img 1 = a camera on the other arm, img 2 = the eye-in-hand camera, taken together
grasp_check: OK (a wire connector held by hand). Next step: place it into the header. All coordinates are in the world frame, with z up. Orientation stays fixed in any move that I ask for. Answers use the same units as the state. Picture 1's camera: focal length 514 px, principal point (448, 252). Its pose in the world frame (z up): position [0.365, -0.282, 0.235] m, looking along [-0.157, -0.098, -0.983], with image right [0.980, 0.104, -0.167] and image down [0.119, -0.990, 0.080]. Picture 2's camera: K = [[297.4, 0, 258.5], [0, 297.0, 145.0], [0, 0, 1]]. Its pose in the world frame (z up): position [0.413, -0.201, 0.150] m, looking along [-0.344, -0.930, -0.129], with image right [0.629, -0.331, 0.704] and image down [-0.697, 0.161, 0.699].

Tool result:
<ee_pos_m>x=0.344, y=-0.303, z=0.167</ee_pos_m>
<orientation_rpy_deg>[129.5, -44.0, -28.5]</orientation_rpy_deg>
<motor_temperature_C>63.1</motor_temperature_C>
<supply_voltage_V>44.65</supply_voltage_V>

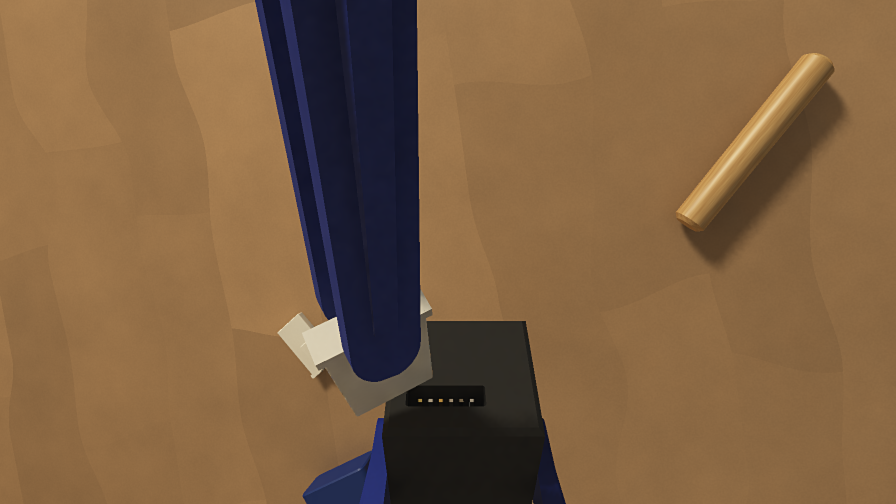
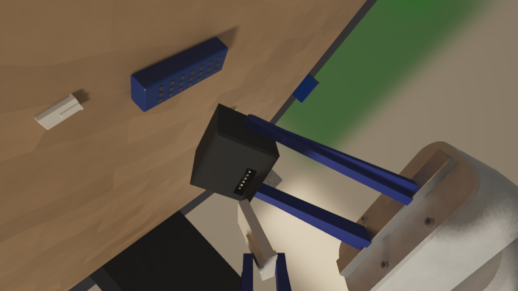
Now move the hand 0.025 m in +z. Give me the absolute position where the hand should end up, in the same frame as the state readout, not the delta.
x=0.344, y=-0.303, z=0.192

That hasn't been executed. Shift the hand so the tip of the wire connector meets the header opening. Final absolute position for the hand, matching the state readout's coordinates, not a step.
x=0.353, y=-0.306, z=0.159
